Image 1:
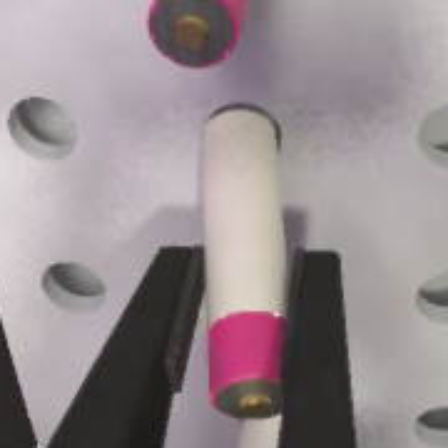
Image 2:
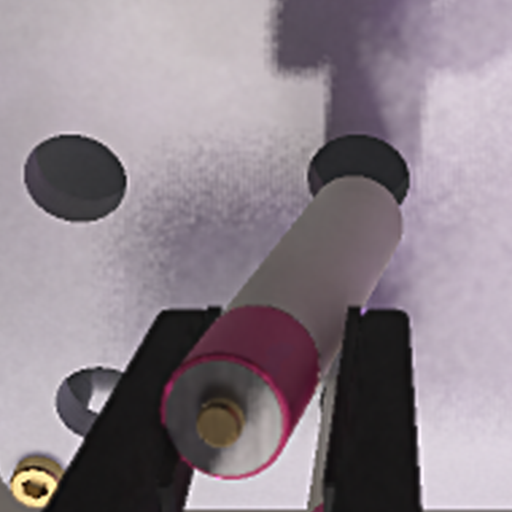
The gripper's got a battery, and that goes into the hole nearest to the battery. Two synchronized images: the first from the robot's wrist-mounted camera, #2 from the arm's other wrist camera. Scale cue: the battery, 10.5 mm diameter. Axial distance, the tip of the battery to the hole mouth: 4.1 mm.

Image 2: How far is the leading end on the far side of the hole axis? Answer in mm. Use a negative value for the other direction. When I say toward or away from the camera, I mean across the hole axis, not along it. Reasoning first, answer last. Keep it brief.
Image 2: leading end at [356, 221], hole at [358, 179]
Image 1: leading end at [238, 134], hole at [243, 135]
Let g be the gap along the axis, d the offset away from image 2's camera, and s the offset to the right in image 2
s ≈ 0.5 mm
In image 2 it looks 4.5 mm out along the axis: 0.55 g + 0.84 d = 4.5
In image 1 it looks 0.0 mm out along the axis: 0.54 g - 0.84 d + 0.09 s = 0.0
Solving: g = 4.1 mm, d = 2.7 mm
So: 2.7
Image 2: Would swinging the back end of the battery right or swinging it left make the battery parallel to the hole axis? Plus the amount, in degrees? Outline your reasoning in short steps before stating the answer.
Leading end at [356, 221]
30 mm back along its center line: [275, 340]
If it were straight, that would be at [327, 417]
The difference has a component of 62.2 px left
At about 11.35 px/mm, that's 62.2 / 11.35 = 5.5 mm
Its back end leans asin(5.5 / 30) = 11° that way, so its leading end points right
So: Right, 11 degrees
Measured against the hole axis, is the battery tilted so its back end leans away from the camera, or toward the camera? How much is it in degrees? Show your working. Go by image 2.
Leading end at [356, 221]
30 mm back along its center line: [275, 340]
If it were straight, that would be at [327, 417]
The difference has a component of 59.9 px toward the camera
At about 9.1 px/mm, that's 59.9 / 9.1 = 6.6 mm
Its back end leans asin(6.6 / 30) = 13° that way, so its leading end points away from the camera
So: Toward, 13 degrees
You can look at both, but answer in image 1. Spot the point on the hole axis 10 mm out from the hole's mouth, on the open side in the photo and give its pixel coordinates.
[234, 172]
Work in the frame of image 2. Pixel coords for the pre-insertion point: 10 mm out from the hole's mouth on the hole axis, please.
[350, 232]
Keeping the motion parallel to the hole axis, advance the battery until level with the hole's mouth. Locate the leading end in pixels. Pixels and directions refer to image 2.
[359, 200]
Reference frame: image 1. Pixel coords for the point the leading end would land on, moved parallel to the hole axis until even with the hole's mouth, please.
[242, 119]
